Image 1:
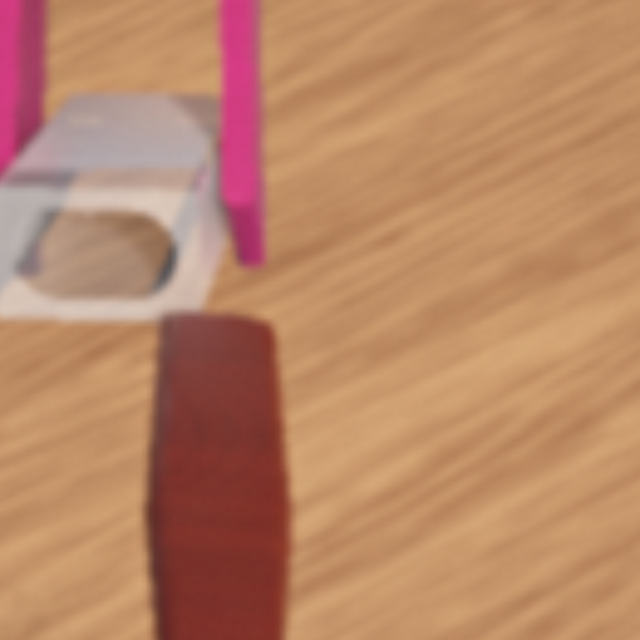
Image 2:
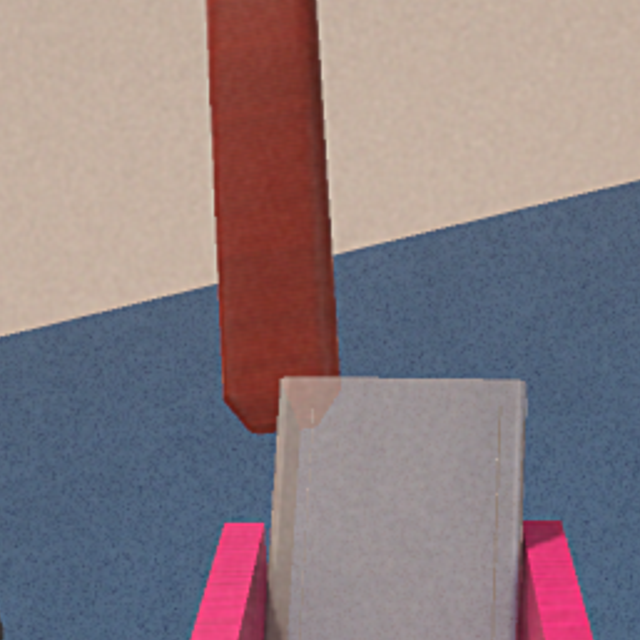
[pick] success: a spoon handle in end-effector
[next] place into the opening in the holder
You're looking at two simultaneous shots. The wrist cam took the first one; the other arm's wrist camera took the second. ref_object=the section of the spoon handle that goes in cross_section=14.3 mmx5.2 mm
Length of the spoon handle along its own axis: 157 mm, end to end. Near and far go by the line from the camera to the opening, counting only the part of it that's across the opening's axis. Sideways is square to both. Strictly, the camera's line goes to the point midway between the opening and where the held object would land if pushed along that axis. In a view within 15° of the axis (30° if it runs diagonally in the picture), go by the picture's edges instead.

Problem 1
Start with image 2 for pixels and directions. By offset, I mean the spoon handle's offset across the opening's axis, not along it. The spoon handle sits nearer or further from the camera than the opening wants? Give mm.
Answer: Further, 10.2 mm.

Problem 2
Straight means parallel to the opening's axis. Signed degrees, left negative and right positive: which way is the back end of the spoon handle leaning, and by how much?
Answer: -7°

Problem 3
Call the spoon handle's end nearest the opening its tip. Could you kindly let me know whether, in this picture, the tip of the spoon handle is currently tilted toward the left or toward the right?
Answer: The tip is tilted toward the right.

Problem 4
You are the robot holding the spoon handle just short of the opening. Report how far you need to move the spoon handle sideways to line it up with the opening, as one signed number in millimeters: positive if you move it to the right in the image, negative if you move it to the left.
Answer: +13.8 mm

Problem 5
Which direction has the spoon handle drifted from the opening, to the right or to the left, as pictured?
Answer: It has drifted to the left.
